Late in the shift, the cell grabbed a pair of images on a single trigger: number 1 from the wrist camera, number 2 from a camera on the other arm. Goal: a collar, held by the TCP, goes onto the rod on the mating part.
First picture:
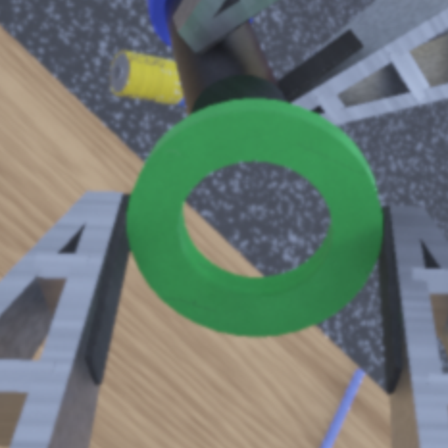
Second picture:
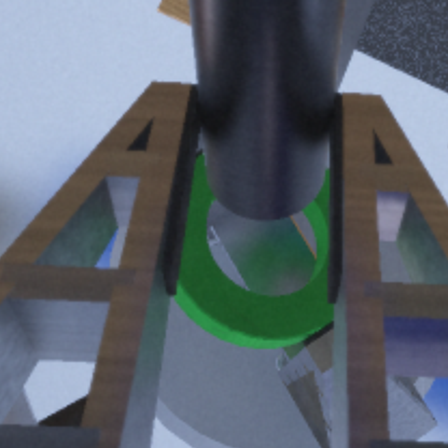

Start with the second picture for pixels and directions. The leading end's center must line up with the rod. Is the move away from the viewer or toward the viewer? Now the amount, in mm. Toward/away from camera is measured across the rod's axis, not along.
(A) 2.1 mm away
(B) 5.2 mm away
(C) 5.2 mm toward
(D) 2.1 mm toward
D

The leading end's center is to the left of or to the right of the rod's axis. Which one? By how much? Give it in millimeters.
0.6 mm right

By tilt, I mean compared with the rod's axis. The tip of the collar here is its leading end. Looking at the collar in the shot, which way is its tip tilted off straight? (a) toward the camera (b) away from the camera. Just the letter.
a

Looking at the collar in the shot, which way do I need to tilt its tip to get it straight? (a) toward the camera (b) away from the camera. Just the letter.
b

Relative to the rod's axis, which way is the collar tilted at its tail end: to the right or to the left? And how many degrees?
17° left

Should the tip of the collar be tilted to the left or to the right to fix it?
The tip should be tilted to the left.
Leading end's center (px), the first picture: (257, 213)
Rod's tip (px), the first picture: (239, 118)
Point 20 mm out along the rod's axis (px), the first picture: (264, 192)
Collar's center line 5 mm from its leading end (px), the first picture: (256, 231)
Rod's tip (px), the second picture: (265, 167)
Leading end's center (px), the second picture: (268, 232)
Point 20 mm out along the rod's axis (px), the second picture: (265, 236)
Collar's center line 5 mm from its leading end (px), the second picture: (259, 243)
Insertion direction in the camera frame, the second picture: [0.06, -0.62, -0.78]
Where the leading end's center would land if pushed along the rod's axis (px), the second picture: (270, 154)
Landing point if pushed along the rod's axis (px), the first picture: (230, 127)
